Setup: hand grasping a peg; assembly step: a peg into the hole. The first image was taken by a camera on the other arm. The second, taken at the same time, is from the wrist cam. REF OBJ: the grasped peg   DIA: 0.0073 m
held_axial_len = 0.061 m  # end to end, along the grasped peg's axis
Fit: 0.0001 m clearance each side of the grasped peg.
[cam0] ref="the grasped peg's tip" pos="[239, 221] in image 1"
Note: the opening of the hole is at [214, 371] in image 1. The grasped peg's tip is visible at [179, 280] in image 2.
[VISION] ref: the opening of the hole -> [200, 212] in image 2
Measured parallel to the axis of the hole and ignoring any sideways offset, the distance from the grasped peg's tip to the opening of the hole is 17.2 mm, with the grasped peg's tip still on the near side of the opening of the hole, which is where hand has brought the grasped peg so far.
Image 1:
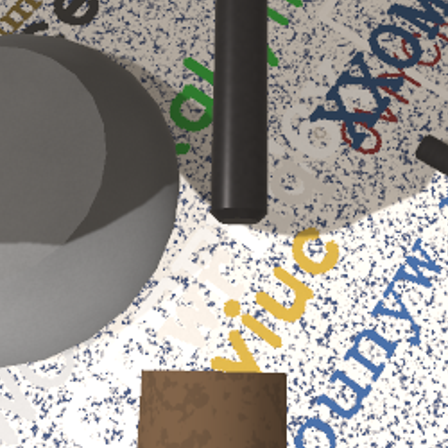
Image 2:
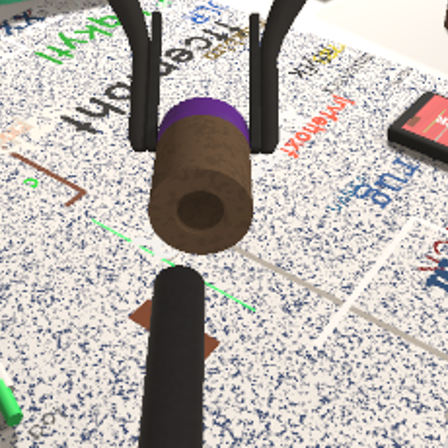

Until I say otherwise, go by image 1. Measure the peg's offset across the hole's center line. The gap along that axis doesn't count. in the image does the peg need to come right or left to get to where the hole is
left

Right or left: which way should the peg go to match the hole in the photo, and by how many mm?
Left, 2 mm

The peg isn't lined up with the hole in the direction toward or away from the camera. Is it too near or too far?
Too near

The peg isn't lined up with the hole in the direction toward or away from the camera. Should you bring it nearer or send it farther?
Farther

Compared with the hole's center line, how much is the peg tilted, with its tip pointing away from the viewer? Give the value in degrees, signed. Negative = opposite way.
1

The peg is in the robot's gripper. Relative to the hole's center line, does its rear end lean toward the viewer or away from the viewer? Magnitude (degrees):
1° toward
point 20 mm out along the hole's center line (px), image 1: [219, 201]
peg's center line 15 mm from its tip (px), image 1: [240, 106]
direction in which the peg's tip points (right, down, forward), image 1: [-0.01, 0.93, -0.37]
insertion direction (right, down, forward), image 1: [-0.02, 0.92, -0.38]
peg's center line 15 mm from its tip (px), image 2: [175, 364]
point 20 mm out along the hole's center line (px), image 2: [196, 304]
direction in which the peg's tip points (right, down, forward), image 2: [0.02, -0.39, 0.92]
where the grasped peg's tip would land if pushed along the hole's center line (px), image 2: [185, 204]
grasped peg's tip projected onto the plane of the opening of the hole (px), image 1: [235, 371]
